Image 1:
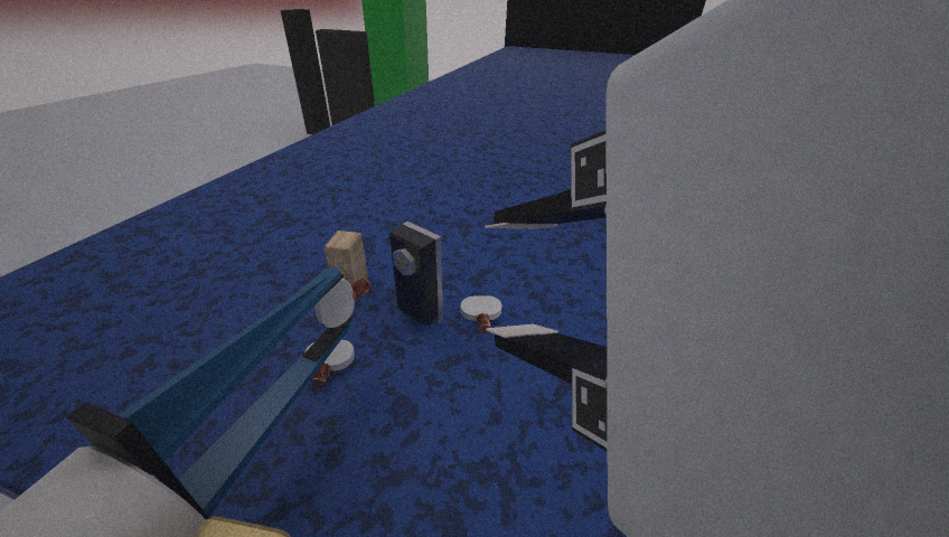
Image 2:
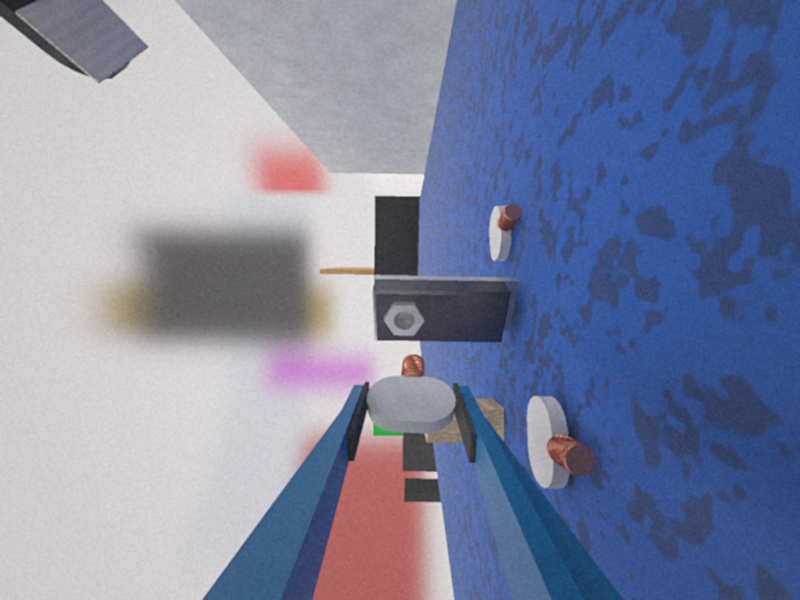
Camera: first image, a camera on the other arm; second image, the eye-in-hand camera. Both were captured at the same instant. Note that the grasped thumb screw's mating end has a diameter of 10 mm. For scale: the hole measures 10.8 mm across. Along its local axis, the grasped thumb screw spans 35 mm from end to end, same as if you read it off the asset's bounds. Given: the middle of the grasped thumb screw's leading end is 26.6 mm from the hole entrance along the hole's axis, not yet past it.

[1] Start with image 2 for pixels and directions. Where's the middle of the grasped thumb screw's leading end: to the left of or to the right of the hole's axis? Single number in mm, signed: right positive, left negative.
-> +4.5

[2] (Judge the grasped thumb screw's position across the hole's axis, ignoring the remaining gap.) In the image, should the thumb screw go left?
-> Yes

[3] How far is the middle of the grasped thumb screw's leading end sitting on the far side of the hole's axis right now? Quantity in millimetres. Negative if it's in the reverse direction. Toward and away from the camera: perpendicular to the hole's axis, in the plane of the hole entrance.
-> +5.2

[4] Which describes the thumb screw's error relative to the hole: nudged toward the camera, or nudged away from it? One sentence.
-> It's nudged away from the camera.

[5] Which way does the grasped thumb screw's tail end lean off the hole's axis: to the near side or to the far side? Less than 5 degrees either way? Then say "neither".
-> neither

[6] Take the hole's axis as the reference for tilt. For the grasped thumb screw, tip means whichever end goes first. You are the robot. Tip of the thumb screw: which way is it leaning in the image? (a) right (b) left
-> a

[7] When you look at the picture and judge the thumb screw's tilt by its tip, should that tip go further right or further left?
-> The tip should go further left.
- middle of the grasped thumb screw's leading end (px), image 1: (366, 284)
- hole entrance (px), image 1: (402, 263)
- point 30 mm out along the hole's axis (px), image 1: (366, 284)
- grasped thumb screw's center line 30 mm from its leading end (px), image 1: (325, 306)
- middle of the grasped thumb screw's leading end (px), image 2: (413, 362)
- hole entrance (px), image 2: (404, 320)
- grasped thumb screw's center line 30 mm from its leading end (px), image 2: (410, 415)
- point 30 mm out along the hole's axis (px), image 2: (403, 357)
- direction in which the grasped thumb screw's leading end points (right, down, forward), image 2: [0.05, -0.48, 0.88]
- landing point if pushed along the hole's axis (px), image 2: (413, 329)
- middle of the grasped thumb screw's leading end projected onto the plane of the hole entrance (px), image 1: (397, 266)

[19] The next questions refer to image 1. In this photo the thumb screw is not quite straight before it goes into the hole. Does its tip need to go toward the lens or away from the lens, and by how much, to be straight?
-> Toward the lens, 1.7°
